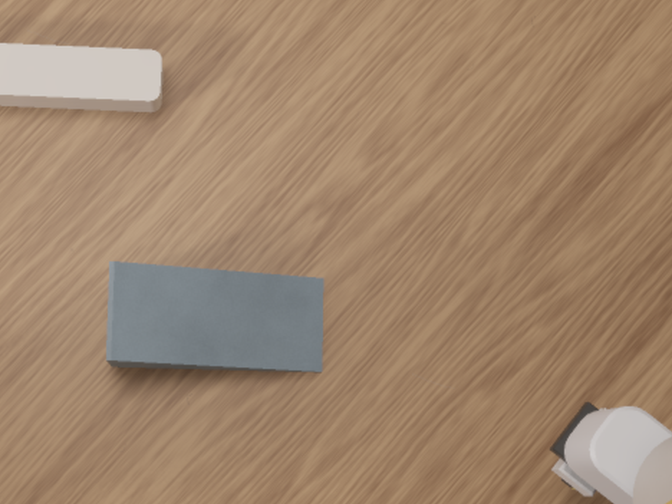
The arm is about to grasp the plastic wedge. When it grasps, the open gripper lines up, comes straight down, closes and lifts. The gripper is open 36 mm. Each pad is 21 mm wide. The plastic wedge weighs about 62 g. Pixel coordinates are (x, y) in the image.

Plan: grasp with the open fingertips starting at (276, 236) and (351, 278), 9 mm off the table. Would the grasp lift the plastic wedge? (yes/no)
no
